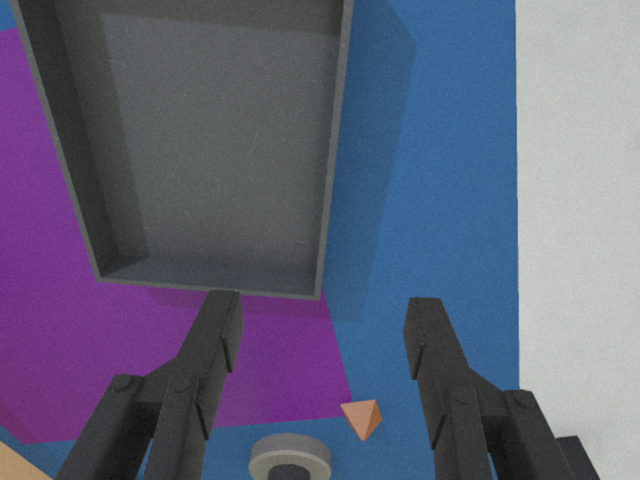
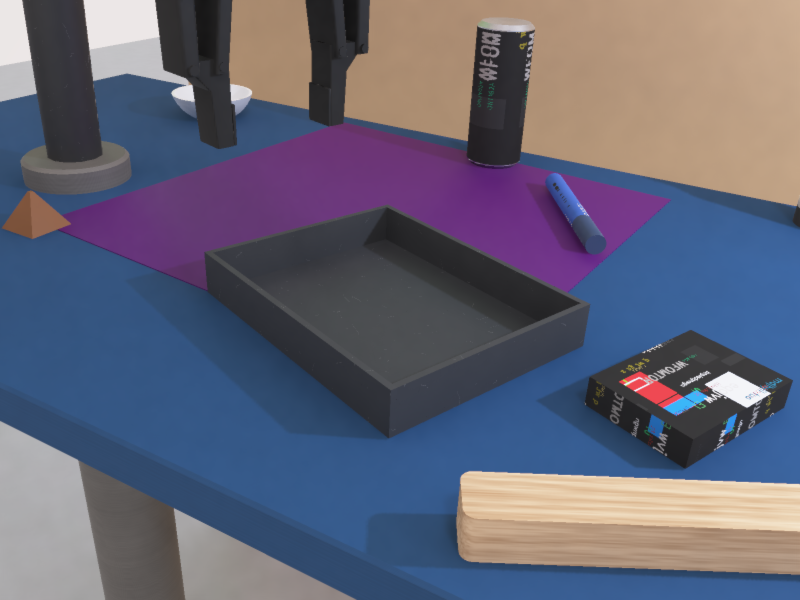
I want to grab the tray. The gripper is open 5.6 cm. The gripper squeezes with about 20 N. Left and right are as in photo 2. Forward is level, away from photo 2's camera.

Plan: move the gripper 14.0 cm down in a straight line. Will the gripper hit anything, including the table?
Yes
